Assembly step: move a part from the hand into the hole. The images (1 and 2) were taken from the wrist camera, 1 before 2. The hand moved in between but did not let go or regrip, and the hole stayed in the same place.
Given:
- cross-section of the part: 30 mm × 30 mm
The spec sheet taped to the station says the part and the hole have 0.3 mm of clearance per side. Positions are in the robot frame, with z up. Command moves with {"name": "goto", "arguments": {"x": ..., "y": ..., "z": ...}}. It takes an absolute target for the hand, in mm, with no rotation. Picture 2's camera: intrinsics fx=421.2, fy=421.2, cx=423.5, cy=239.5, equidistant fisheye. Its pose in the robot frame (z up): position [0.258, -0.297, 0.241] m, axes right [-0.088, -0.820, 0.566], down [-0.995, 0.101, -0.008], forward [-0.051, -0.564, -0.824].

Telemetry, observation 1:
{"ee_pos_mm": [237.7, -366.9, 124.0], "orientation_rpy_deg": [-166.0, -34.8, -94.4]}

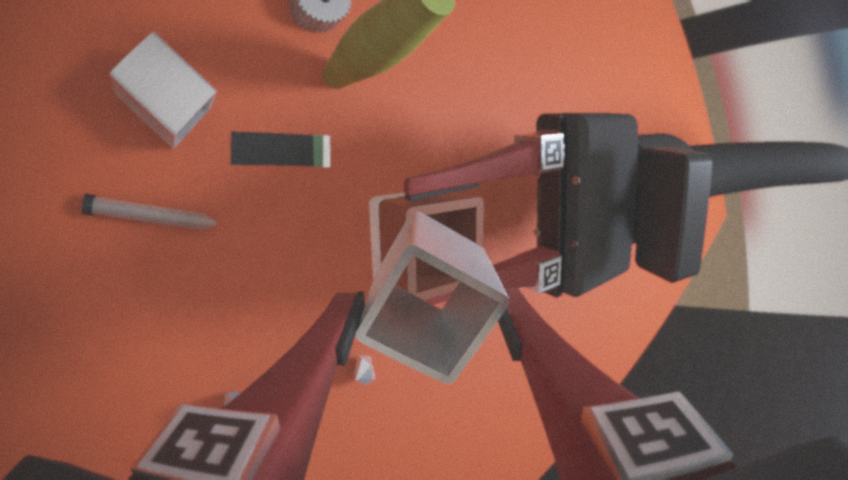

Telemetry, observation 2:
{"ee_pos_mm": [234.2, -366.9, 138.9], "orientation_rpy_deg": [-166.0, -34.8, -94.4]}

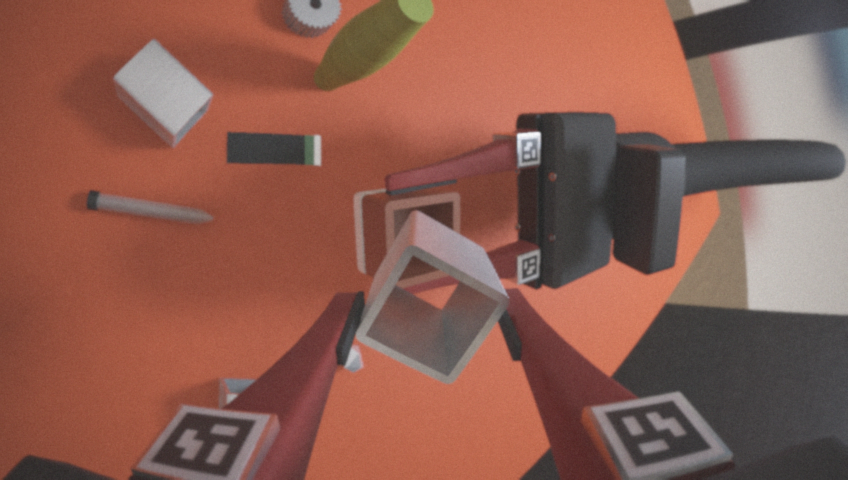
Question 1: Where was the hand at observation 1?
[237.7, -366.9, 124.0]
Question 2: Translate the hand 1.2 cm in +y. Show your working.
Now at [234.2, -366.9, 138.9]
Move by [0.0, 12.0, 0.0]
x: 234.2 + 0.0 = 234.2
y: -366.9 + 12.0 = -354.9
z: 138.9 + 0.0 = 138.9
Answer: {"name": "goto", "arguments": {"x": 234.2, "y": -354.9, "z": 138.9}}
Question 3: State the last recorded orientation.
[-166.0, -34.8, -94.4]
